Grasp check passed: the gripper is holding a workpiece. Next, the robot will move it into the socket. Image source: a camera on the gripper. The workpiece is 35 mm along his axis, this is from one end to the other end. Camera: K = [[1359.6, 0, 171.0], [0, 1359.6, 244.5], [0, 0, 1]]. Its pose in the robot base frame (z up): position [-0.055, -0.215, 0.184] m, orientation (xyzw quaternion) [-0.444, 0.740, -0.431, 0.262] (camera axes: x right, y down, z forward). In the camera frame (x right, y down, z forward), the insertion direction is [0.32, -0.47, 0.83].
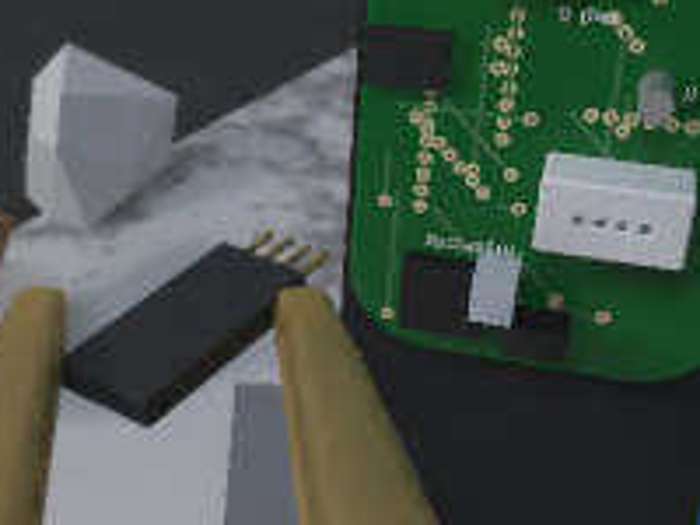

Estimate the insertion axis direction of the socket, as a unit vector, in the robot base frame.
[0.69, -0.72, 0.00]
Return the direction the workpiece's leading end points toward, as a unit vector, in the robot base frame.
[0.41, -0.91, 0.04]
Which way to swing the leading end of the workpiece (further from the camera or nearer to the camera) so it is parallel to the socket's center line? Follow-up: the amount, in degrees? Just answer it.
Further, 5°
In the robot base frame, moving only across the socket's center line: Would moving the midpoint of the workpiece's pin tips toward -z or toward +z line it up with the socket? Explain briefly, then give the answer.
Move to the right ≈ 33.7 mm, along [-0.71, -0.68, -0.16]
Move further from the camera ≈ -3.5 mm, along [0.11, 0.11, -0.99]
z: 33.7 × -0.16 + -3.5 × -0.99 = -1.9 mm
Answer: -z
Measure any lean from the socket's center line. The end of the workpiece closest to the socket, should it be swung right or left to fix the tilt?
It should be swung left.
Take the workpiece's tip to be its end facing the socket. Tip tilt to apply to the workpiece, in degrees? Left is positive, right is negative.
+19°
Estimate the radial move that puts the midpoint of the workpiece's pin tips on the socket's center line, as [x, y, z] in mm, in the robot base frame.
[-24.4, -23.3, -1.8]
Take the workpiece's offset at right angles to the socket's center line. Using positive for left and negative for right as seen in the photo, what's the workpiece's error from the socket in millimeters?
+33.7 mm
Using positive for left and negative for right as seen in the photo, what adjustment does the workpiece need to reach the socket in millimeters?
-33.7 mm
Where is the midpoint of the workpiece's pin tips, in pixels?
(299, 243)
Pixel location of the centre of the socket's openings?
(612, 225)
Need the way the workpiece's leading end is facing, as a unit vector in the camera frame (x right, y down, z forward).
[0.61, -0.42, 0.67]
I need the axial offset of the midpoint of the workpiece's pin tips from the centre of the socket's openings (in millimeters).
18.9 mm
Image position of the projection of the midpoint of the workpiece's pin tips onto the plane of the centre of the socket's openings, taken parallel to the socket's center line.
(334, 173)
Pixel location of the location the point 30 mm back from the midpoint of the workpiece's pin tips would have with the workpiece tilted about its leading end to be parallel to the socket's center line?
(224, 389)
